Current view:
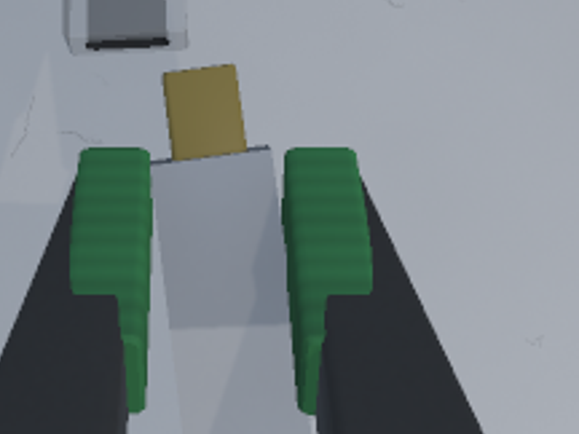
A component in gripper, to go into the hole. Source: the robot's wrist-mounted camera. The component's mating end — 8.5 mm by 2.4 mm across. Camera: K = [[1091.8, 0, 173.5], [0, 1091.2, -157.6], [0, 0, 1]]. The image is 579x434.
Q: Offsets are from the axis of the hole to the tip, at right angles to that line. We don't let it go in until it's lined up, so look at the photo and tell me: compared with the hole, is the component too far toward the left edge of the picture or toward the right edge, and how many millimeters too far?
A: Toward the right edge, 8 mm
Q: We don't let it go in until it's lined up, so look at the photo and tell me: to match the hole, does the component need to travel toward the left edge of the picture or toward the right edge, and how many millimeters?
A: Toward the left edge, 8 mm
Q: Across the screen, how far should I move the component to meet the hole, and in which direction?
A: 8 mm to the left
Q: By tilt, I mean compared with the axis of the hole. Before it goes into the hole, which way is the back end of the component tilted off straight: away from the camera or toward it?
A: The back end is tilted 18° away from the camera.
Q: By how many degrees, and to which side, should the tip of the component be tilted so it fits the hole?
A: 5° to the right
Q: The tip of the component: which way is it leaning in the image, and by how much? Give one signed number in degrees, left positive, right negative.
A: 5°
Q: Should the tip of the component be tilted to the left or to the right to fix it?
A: The tip should be tilted to the right.
